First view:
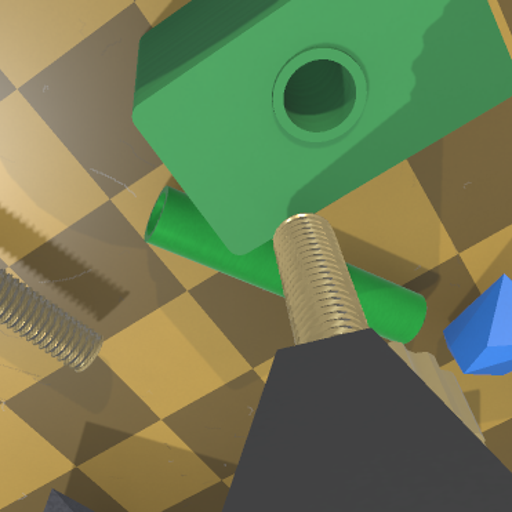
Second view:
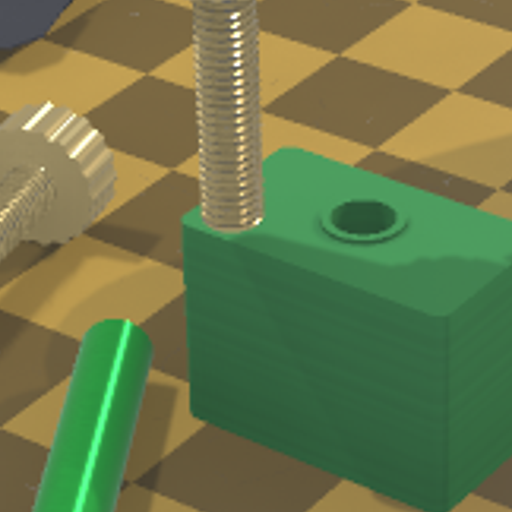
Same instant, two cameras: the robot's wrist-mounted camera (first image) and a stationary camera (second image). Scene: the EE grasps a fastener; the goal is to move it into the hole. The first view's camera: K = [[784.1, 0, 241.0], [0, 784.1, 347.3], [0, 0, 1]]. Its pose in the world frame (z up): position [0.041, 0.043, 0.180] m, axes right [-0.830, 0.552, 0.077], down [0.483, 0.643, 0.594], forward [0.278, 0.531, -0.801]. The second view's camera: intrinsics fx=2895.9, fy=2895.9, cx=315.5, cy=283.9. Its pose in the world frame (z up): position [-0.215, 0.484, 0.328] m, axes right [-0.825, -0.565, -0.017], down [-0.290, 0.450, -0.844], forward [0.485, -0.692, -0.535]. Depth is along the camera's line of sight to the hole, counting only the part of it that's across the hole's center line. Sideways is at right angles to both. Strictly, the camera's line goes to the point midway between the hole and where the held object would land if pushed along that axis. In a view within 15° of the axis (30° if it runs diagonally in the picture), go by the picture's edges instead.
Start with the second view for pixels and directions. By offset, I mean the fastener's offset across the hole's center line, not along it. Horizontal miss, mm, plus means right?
-24.5 mm

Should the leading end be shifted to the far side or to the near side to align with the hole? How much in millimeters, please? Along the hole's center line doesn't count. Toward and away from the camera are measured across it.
6.9 mm to the far side

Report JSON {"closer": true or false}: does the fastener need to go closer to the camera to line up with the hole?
{"closer": false}
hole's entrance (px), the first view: x=319, y=96
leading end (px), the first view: x=303, y=239
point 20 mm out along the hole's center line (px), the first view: x=340, y=140
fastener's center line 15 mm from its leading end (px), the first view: x=315, y=281
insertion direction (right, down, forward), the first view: [-0.08, -0.59, 0.80]
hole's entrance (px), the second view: x=363, y=217
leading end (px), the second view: x=232, y=217
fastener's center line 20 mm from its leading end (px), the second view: x=229, y=123
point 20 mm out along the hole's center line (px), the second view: x=362, y=124
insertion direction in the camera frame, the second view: [0.02, 0.84, 0.54]
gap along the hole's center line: 4.8 mm
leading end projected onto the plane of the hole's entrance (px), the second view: x=233, y=239
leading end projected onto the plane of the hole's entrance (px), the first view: x=300, y=227

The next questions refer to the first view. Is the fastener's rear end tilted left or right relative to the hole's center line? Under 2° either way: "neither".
neither

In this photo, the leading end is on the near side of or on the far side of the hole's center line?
far side
